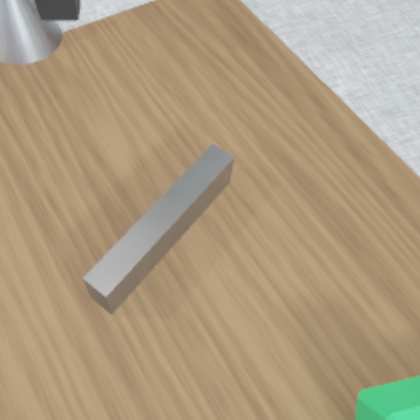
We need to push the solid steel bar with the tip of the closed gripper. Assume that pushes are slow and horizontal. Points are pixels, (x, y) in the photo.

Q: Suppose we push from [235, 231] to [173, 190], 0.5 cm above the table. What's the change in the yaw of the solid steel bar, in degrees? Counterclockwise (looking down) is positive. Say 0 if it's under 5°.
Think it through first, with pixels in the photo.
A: In the photo, it goes mostly left.
The center of mass is at [164, 224]. Projected to the push's height, it's at [165, 232].
The push's line passes above the center of mass.
Pushing left, above the center of mass, turns it counterclockwise.
Answer: 30
